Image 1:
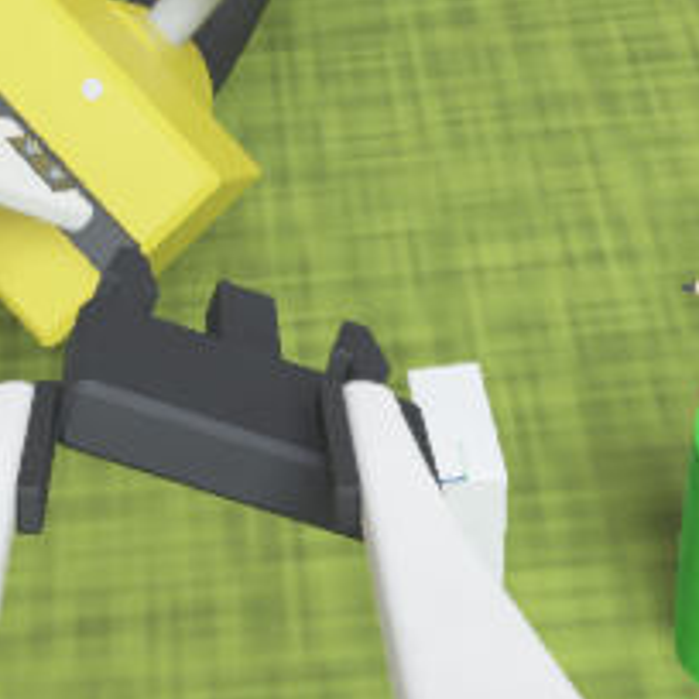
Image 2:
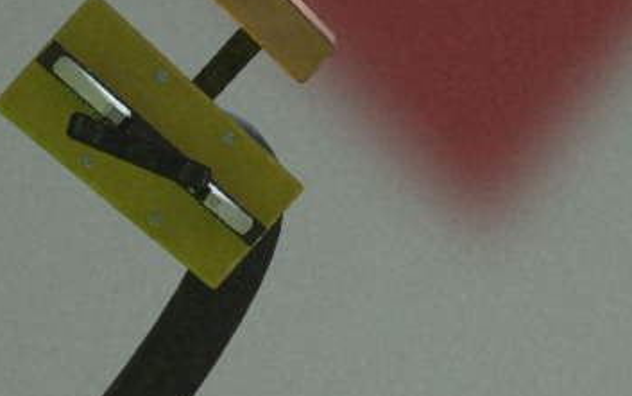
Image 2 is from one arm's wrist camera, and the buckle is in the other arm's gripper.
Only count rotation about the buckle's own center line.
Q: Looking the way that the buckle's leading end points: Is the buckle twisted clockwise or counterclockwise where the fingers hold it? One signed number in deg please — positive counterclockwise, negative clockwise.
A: -19.9
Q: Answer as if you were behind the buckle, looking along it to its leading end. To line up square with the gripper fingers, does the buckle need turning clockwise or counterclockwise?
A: Counterclockwise
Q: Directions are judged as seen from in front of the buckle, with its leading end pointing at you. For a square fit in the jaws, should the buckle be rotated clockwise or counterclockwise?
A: Clockwise
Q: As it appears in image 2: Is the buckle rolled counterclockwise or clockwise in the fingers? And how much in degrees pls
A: Counterclockwise, 19.9°
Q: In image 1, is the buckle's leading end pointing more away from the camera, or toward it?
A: Away
